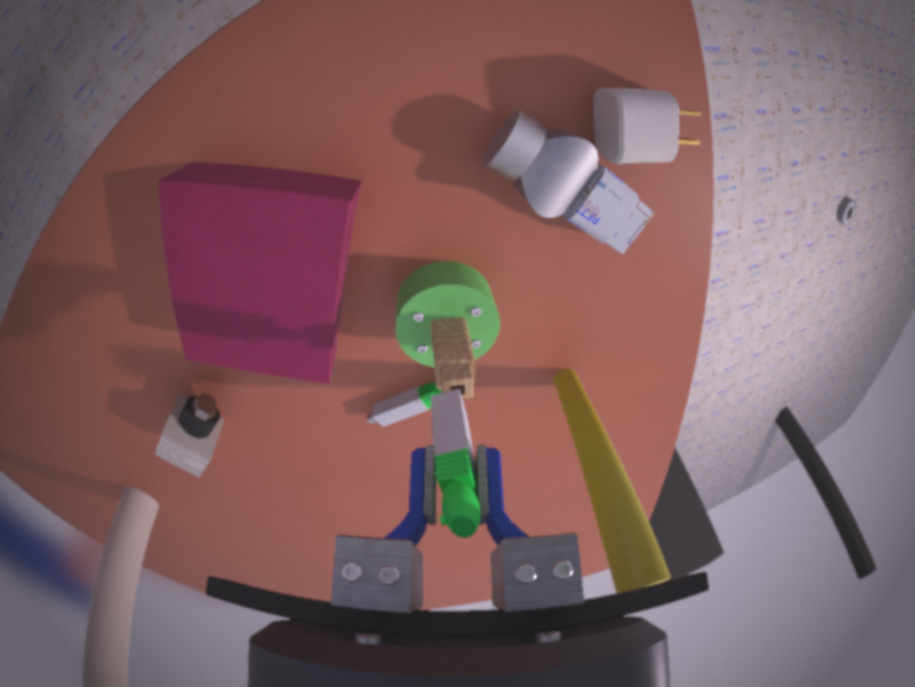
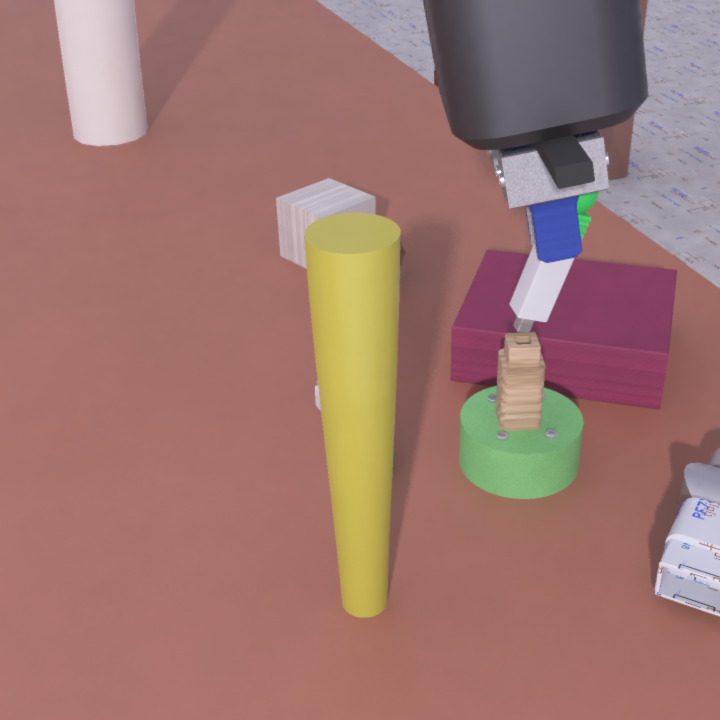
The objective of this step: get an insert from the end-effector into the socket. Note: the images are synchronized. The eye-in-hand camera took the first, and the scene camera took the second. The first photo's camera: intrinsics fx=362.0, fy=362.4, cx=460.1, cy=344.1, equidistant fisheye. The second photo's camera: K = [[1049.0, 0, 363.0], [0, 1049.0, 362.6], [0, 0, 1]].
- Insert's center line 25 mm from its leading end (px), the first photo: [452, 439]
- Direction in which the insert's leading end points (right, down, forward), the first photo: [-0.09, -0.39, 0.92]

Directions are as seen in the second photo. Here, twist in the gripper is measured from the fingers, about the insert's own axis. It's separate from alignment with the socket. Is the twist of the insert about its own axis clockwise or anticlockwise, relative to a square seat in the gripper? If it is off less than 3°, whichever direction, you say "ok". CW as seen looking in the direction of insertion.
Anticlockwise
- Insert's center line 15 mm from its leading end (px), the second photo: [536, 293]

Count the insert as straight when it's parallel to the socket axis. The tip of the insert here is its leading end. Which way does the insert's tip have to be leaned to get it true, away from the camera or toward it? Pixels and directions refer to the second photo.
Away
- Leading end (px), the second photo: [521, 329]
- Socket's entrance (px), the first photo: [457, 390]
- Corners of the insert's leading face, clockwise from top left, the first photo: [439, 392], [452, 388], [456, 400], [443, 403]

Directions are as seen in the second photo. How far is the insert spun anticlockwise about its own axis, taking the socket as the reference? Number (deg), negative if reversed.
+10
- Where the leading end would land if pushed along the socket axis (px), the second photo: [520, 334]
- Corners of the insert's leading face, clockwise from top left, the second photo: [512, 324], [524, 326], [529, 333], [517, 332]
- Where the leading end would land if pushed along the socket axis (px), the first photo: [447, 391]
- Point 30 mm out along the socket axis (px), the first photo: [468, 461]

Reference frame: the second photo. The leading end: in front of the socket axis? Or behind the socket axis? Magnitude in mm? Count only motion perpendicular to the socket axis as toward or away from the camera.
4 mm behind

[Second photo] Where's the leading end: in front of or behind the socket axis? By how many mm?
4 mm behind
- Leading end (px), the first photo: [447, 396]

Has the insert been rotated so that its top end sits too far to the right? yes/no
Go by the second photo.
yes

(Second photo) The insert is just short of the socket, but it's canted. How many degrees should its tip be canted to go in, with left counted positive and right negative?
-17°
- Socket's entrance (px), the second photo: [522, 340]

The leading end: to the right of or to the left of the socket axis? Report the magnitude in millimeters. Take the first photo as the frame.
4 mm left
